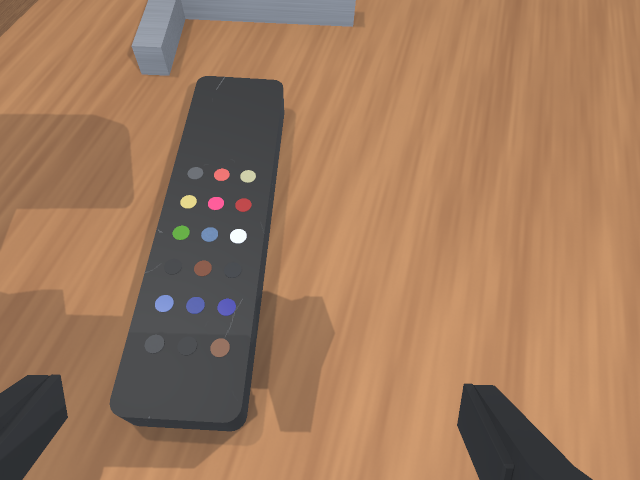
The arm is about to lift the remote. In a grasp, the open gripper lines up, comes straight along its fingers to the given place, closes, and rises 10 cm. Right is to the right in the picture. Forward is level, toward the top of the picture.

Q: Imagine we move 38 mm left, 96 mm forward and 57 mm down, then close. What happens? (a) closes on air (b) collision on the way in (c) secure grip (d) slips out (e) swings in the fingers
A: c

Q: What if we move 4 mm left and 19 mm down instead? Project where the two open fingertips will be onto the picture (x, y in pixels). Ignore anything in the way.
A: [79, 410] and [425, 418]

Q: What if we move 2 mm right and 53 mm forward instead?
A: [122, 212] and [439, 222]

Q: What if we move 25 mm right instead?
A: [169, 396] and [559, 404]

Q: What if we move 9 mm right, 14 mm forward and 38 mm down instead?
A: [156, 378] and [446, 385]

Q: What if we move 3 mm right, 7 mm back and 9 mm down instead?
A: [85, 433] and [465, 441]

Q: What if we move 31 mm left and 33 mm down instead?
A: [8, 419] and [326, 426]
